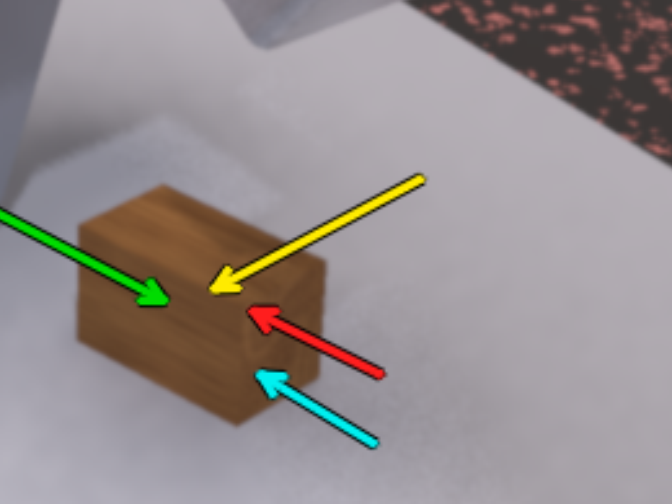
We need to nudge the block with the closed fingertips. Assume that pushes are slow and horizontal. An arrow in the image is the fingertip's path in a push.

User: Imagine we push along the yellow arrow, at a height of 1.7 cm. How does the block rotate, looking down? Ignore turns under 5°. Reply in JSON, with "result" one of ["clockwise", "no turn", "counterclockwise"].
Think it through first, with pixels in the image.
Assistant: The push goes from (420, 179) to (214, 288).
In the image, it goes mostly left.
The center of mass is at (198, 301). Projected to the push's height, it's at (199, 274).
The push's line passes below the center of mass.
Pushing left, below the center of mass, turns it clockwise.
Answer: {"result": "clockwise"}
